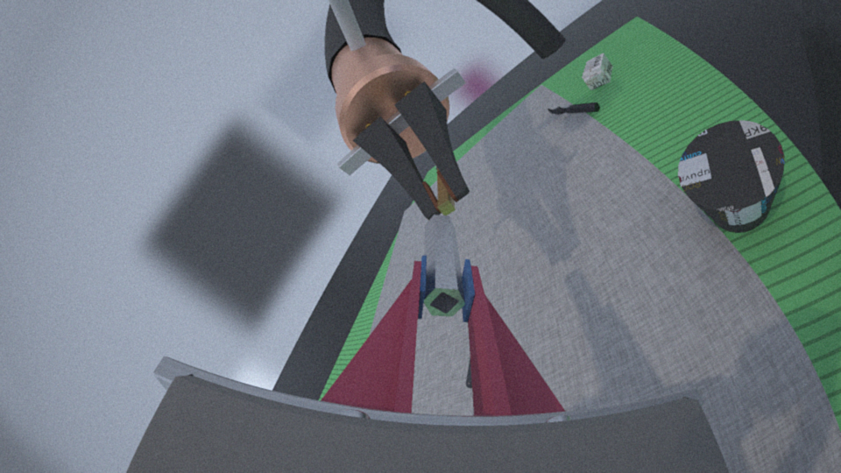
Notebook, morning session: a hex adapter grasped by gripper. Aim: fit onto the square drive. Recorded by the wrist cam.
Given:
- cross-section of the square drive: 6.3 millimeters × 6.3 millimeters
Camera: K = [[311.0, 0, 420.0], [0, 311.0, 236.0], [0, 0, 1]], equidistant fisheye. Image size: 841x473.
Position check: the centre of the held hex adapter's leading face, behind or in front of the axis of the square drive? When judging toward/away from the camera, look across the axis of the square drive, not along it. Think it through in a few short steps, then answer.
Leading end at [440, 226], square drive at [446, 208]
Gap along the axis ≈ 14.4 mm
Pushed straight on, it lands at [439, 212]
Its miss has a component of 3.1 px away from the viewer
Scale that way ≈ 1.89 px/mm
Offset = 3.1 / 1.89 = 1.6 mm
=> Behind
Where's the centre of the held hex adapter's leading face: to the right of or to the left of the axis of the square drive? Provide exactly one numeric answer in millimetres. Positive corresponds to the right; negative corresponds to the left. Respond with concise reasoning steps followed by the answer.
Leading end at [440, 226], square drive at [446, 208]
Gap along the axis ≈ 14.4 mm
Pushed straight on, it lands at [439, 212]
Its miss has a component of 7.1 px to the left
Scale that way ≈ 2.11 px/mm
Offset = 7.1 / 2.11 = 3.4 mm
=> -3.4
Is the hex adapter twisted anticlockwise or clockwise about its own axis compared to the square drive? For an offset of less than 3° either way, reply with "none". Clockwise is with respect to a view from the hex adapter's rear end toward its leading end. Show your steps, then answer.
Across its leading end, its midline runs from [429, 220] to [450, 233]
Matched to the square drive, that would run from [432, 217] to [447, 236]
So it's rolled about 20° anticlockwise
=> Anticlockwise
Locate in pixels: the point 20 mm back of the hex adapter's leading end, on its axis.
[441, 251]
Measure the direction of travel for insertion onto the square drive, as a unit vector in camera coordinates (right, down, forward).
[0.04, -0.51, 0.86]
